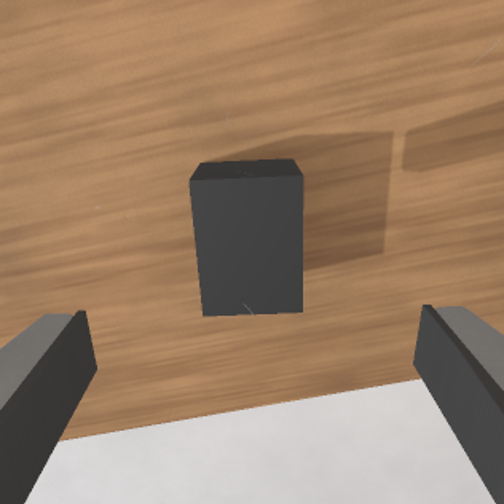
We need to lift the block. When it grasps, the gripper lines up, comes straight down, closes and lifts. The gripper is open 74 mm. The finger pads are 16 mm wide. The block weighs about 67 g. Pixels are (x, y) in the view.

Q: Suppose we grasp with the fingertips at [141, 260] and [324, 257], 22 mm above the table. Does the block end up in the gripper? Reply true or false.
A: true
